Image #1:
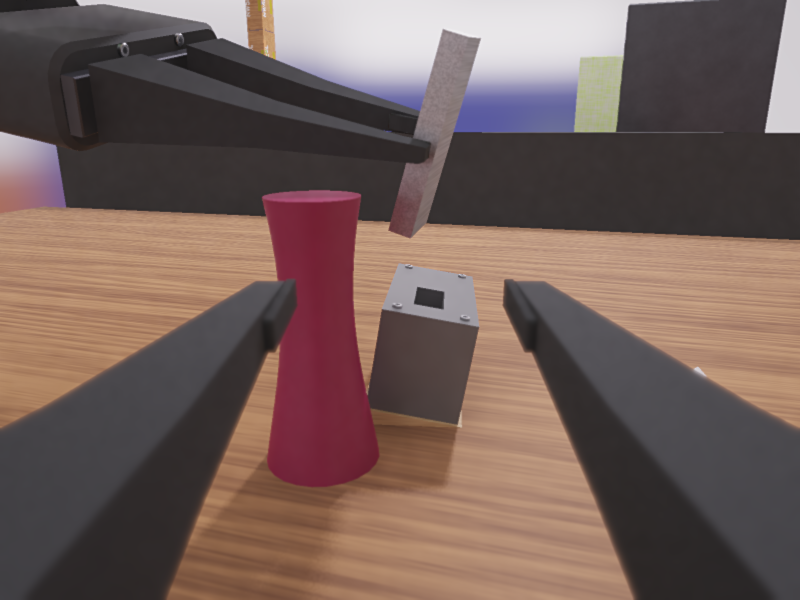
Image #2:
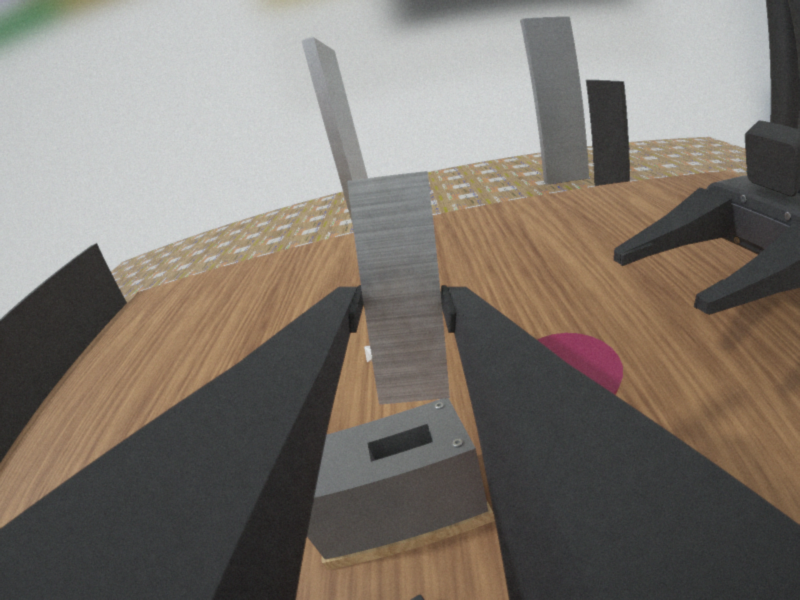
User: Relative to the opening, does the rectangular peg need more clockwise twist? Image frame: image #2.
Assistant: No.
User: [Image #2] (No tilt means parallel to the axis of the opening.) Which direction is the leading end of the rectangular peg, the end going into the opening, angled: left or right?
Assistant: left
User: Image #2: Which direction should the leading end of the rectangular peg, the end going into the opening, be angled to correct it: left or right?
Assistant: right
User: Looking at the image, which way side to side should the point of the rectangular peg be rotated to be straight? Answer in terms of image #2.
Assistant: Right
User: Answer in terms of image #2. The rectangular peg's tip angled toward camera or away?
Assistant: toward
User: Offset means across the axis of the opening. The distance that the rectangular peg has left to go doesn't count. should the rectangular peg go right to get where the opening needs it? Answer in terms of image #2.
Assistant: no
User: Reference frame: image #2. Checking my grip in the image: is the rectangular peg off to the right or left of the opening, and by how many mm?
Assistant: Right, 11 mm
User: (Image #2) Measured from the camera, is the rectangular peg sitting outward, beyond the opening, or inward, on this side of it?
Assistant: Inward
